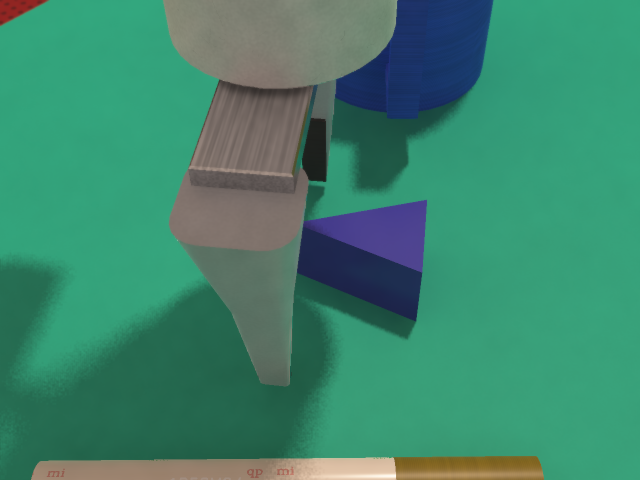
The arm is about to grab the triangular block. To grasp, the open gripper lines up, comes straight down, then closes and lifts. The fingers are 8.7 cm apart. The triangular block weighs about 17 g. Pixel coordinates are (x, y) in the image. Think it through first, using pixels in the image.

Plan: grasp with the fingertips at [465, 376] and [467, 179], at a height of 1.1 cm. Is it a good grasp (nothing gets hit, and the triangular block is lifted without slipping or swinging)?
Way in: clear.
Between the pads: nothing. They close 1.1 cm to the side of it.
Answer: No
